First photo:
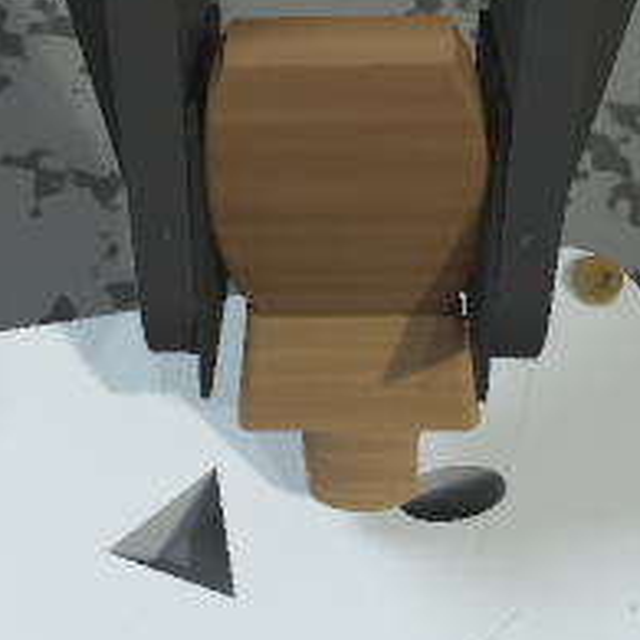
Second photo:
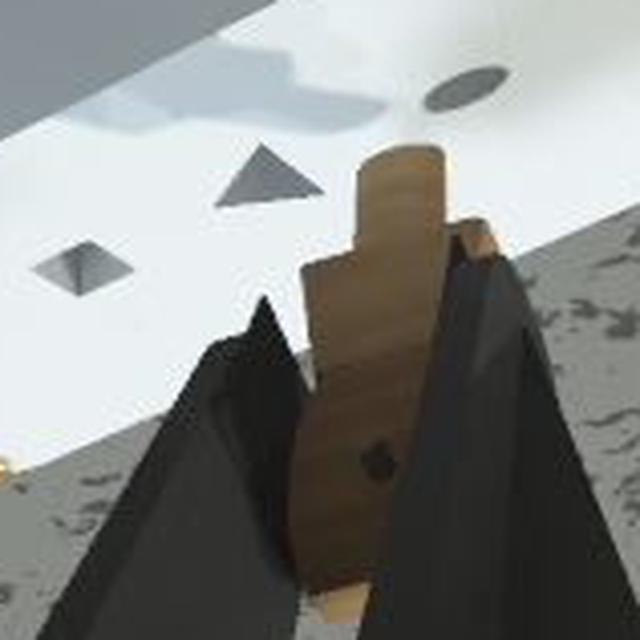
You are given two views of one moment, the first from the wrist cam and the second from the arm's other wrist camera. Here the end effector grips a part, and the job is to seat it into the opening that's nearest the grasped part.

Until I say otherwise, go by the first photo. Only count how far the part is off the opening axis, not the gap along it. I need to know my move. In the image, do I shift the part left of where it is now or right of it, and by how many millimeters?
Right of it, 9.3 mm

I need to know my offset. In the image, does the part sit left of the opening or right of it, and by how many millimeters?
Left of it, 9.3 mm

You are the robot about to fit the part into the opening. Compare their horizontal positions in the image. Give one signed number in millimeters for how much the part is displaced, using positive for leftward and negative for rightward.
+9.3 mm

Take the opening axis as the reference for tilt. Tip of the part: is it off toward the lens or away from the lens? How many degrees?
Toward the lens, 13°

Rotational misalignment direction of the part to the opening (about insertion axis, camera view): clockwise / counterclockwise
clockwise

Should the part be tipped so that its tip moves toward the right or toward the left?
Its tip should move toward the left.

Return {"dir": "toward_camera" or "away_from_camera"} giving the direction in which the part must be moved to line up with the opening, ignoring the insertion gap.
{"dir": "away_from_camera"}

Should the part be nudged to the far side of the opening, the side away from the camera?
Yes

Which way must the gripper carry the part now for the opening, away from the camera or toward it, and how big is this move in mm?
Away from the camera, 3.2 mm.
